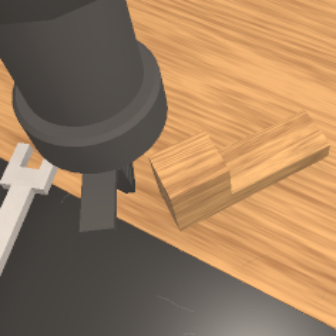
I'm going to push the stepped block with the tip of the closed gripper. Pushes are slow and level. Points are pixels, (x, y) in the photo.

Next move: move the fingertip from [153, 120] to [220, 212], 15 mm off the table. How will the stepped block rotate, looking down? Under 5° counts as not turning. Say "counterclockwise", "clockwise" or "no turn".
counterclockwise
